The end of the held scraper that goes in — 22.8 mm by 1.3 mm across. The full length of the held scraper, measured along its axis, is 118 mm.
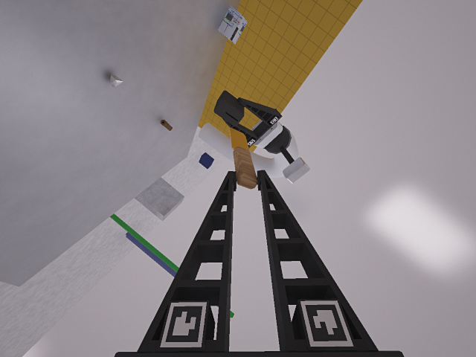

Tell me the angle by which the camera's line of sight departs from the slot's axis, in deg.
22 degrees
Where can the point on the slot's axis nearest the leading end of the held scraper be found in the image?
[228, 136]
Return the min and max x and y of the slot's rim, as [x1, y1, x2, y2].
[225, 111, 238, 121]
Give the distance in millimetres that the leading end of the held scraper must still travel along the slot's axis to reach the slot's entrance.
Hard to tell from this far: roughly 52 to 87 mm. A closer look would help.
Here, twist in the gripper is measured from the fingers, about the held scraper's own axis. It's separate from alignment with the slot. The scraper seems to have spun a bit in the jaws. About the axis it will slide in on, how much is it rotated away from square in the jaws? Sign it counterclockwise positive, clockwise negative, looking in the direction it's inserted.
-30°
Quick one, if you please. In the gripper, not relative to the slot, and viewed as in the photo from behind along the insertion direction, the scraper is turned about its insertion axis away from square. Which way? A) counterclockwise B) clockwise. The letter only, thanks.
B
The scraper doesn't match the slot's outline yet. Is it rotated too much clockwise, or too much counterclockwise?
It's rotated too much counterclockwise.
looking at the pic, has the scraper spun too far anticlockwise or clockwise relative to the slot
anticlockwise
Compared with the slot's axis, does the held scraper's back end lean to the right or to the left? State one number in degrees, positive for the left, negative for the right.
-6
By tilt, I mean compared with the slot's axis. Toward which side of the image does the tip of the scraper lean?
Left
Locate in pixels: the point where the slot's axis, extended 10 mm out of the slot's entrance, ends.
[231, 119]
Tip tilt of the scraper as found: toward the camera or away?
As found, the tip is tilted 5° away from the camera.
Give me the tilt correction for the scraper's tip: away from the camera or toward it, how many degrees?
Toward the camera, 5°
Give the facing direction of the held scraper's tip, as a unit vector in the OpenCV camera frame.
[-0.08, -0.57, 0.82]
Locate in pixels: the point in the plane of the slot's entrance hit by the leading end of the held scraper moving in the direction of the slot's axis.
[238, 111]
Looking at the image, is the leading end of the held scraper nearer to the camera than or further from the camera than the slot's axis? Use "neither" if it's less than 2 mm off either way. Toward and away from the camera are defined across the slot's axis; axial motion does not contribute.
Nearer
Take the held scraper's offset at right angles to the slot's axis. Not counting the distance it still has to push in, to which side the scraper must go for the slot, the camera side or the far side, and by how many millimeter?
To the far side, 9.8 mm.
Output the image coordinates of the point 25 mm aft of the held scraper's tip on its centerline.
[238, 138]
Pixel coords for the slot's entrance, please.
[231, 116]
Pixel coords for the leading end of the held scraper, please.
[237, 130]
